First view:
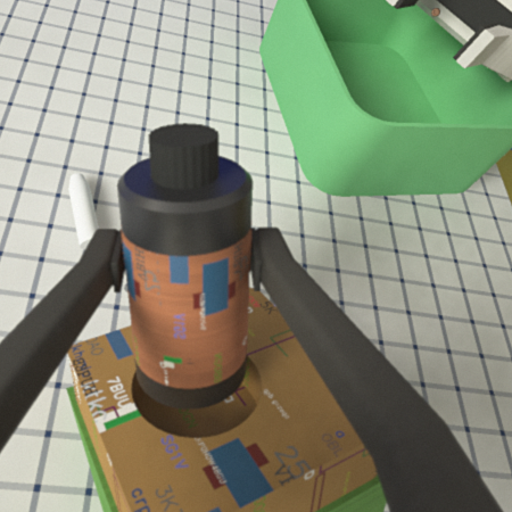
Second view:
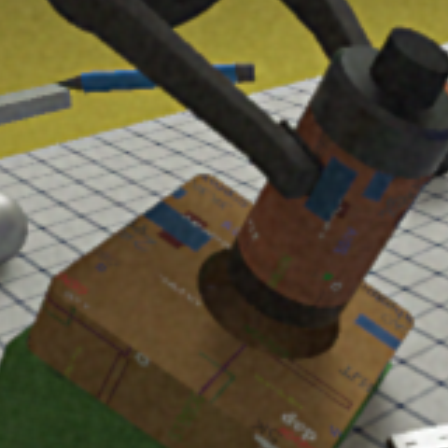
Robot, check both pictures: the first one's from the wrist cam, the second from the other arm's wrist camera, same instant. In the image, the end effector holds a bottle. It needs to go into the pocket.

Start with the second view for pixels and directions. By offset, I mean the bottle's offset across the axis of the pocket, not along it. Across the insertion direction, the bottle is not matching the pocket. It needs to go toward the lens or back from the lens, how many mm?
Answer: Toward the lens, 1.4 mm.
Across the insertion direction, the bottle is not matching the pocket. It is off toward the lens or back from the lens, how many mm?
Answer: Back from the lens, 1.4 mm.
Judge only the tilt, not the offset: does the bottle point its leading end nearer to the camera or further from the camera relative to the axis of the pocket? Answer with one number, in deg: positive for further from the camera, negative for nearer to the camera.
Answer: -0.3
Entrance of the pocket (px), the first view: (196, 382)
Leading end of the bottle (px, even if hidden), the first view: (191, 369)
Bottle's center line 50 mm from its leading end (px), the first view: (187, 249)
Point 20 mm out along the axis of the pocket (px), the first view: (195, 340)
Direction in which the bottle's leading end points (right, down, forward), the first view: [0.01, 0.88, 0.48]
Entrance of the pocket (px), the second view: (270, 300)
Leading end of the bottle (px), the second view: (284, 285)
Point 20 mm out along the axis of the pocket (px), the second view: (298, 254)
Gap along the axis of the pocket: 6.6 mm
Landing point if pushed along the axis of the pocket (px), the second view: (275, 300)
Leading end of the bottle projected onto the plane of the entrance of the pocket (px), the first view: (191, 382)
